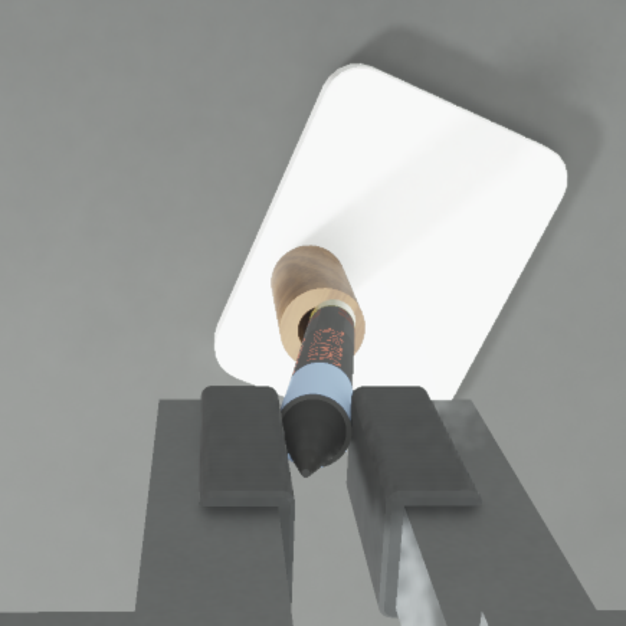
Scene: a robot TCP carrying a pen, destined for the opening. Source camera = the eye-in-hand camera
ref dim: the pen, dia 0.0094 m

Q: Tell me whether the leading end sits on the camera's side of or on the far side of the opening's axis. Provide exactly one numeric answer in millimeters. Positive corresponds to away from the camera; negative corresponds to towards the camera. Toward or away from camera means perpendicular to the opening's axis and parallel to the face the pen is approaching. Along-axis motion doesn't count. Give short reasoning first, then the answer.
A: Leading end at (332, 321), opening at (322, 330)
Gap along the axis ≈ 20.1 mm
Pushed straight in, it lands at (323, 293)
Its miss has a component of 33.9 px towards the camera
Scale that way ≈ 4.16 px/mm
Offset = 33.9 / 4.16 = 8.1 mm
Answer: -8.1
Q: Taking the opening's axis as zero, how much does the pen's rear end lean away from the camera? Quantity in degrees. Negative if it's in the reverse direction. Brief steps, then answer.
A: If it were straight, the pen would be seen about 19° from end-on
It's seen about 8° from end-on
Its rear end leans 19 - 8 = 11° towards the camera, so its leading end points away from the camera
Answer: -11
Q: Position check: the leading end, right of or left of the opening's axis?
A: Right
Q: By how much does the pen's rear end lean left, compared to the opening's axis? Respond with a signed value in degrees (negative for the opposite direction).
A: 4
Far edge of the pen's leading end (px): (337, 337)
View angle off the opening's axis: 19 degrees
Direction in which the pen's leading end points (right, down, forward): [0.12, -0.23, 0.96]
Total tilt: 13 degrees
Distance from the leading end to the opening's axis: 8.6 mm
